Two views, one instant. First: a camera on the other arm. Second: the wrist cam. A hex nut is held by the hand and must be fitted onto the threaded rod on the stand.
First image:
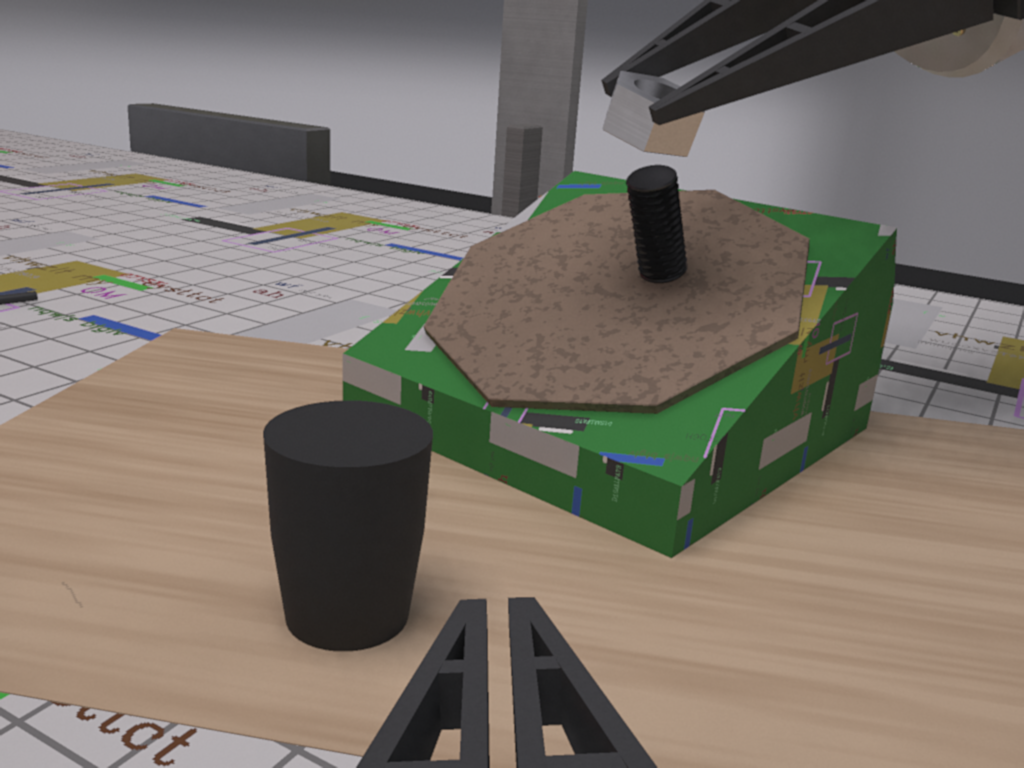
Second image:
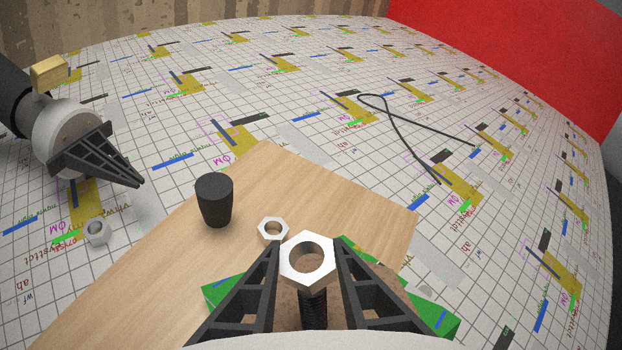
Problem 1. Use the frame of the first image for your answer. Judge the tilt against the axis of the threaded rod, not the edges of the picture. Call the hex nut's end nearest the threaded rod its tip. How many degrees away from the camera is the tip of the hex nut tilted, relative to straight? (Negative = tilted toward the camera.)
-6°

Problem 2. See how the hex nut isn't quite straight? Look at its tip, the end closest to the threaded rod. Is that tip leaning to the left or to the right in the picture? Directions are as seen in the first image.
Left

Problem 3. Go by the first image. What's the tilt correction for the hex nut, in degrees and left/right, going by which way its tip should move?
27° right
